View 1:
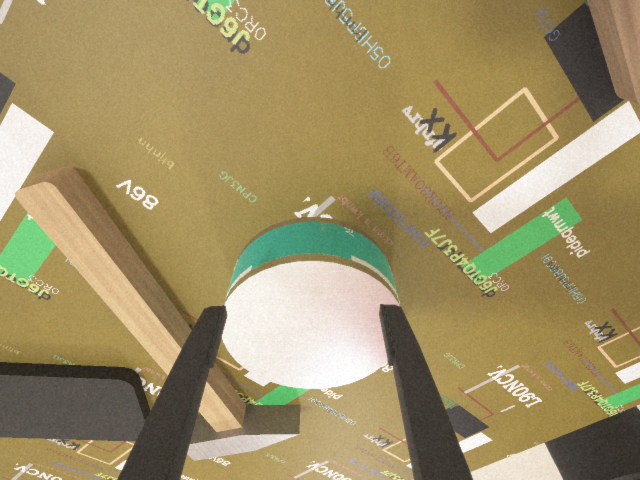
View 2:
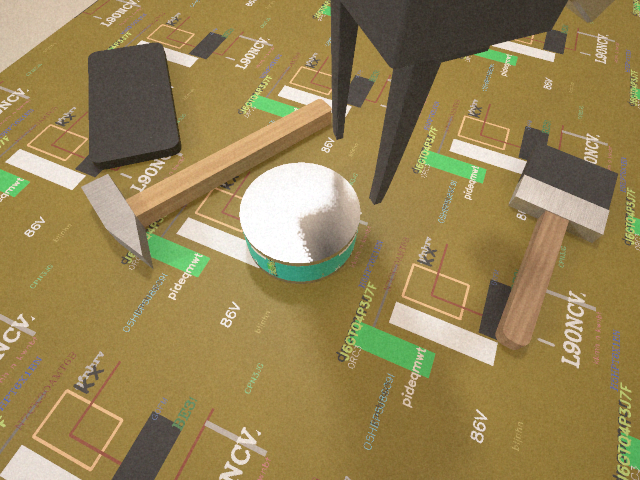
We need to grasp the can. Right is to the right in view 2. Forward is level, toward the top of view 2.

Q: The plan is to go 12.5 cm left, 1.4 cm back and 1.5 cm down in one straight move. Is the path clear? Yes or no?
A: Yes
